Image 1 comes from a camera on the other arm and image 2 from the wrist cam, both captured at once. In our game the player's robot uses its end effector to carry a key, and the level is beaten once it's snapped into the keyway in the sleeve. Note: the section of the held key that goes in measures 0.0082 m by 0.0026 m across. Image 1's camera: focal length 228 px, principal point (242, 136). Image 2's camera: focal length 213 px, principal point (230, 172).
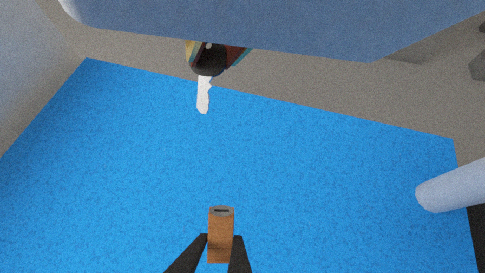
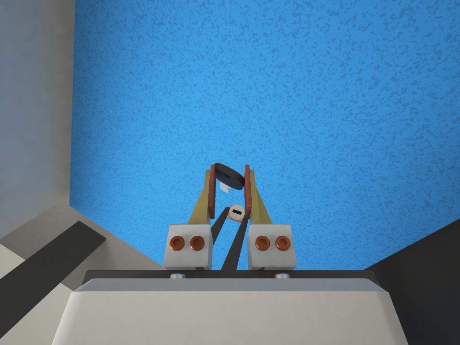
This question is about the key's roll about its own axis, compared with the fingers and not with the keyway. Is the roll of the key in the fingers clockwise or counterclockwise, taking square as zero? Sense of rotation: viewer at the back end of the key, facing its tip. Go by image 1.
Clockwise
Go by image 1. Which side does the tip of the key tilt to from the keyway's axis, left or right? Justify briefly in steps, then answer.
Tip at (204, 113)
30 mm back along its center line: (207, 57)
If it were straight, that would be at (205, 57)
The difference has a component of 2.2 px right
At about 1.88 px/mm, that's 2.2 / 1.88 = 1.2 mm
Its back end leans asin(1.2 / 30) = 2° that way, so its tip points left
=> Left
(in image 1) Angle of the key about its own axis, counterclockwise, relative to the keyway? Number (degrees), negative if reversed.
-10
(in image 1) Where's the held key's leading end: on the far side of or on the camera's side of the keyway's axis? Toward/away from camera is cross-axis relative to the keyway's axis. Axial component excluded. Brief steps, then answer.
Tip at (204, 113), keyway at (221, 210)
Gap along the axis ≈ 56.3 mm
Pushed straight in, it lands at (201, 208)
Its miss has a component of 2.3 px away from the camera
Scale that way ≈ 0.8 px/mm
Offset = 2.3 / 0.8 = 2.9 mm
=> Far side
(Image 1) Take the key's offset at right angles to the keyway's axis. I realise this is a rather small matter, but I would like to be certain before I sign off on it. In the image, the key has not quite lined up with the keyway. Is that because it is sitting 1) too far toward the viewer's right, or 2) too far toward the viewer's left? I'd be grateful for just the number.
2
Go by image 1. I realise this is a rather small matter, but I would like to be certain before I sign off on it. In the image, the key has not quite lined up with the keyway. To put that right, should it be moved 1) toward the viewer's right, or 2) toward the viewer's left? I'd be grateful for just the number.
1
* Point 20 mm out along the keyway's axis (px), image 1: (223, 178)
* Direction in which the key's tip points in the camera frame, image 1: [-0.09, 0.98, 0.15]
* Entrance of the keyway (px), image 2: (237, 212)
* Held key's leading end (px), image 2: (225, 190)
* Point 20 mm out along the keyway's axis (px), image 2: (238, 208)
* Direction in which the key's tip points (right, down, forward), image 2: [-0.06, 0.32, 0.94]
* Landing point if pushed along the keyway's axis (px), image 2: (225, 205)
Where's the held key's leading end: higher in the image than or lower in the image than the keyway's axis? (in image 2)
Higher
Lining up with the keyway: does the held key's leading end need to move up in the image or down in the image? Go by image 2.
Down
